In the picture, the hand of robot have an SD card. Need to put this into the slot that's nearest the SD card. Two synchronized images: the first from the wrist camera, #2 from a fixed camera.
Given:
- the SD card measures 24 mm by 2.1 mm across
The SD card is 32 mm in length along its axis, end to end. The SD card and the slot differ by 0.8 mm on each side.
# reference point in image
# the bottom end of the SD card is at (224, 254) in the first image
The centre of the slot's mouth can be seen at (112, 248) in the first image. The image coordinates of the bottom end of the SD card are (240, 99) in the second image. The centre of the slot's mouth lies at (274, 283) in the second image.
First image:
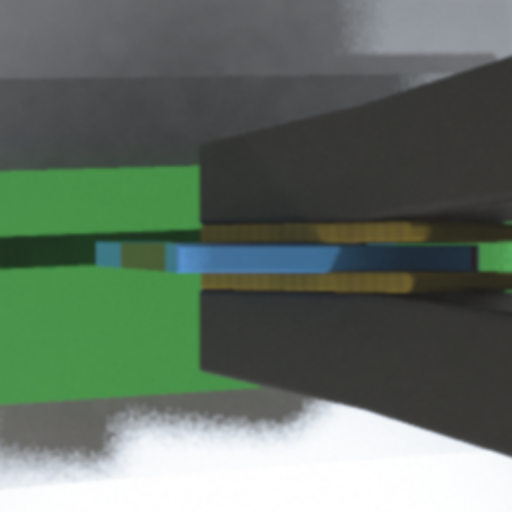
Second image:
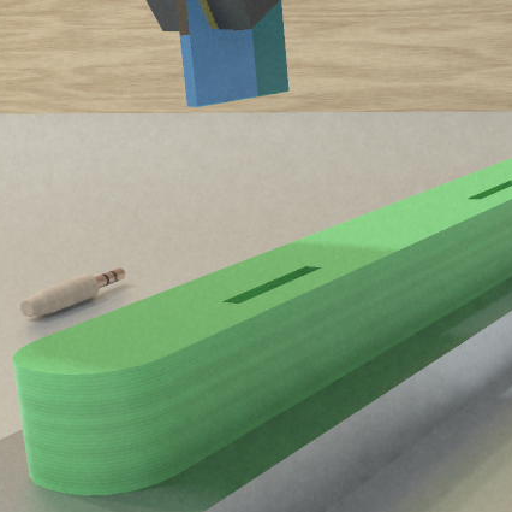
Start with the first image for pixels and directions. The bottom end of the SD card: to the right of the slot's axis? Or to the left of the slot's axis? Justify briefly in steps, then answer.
Leading end at (224, 254), slot at (112, 248)
Gap along the axis ≈ 32.7 mm
Pushed straight in, it lands at (147, 254)
Its miss has a component of 34.8 px to the right
Scale that way ≈ 8.93 px/mm
Offset = 34.8 / 8.93 = 3.9 mm
Answer: right
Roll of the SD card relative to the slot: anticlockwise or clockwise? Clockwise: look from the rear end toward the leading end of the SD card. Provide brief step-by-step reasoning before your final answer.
Across its leading end, its midline runs from (224, 265) to (224, 242)
Matched to the slot, that would run from (224, 265) to (223, 242)
So it's rolled about 2° clockwise
Answer: clockwise
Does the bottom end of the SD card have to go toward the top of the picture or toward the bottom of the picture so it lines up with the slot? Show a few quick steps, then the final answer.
Leading end at (224, 254), slot at (112, 248)
Gap along the axis ≈ 32.7 mm
Pushed straight in, it lands at (147, 254)
Its miss has a component of 6.3 px toward the bottom of the picture
Scale that way ≈ 9.09 px/mm
Offset = 6.3 / 9.09 = 0.7 mm
Answer: up
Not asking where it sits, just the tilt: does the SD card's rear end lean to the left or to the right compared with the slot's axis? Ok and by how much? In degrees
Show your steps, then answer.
Leading end at (224, 254)
30 mm back along its center line: (324, 258)
If it were straight, that would be at (325, 253)
The difference has a component of 1.6 px to the left
At about 12.46 px/mm, that's 1.6 / 12.46 = 0.1 mm
Its rear end leans asin(0.1 / 30) = 0° that way
Answer: 0°
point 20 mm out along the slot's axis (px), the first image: (152, 247)
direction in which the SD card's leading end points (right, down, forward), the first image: [-0.29, -0.01, 0.96]
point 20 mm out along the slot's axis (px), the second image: (264, 171)
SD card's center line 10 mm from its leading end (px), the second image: (234, 37)
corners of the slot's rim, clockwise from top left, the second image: (221, 301), (306, 266), (322, 267), (238, 303)
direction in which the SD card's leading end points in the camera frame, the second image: [0.06, 0.97, 0.25]
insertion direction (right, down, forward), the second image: [0.05, 0.96, 0.26]
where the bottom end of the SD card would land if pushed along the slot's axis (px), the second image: (257, 289)
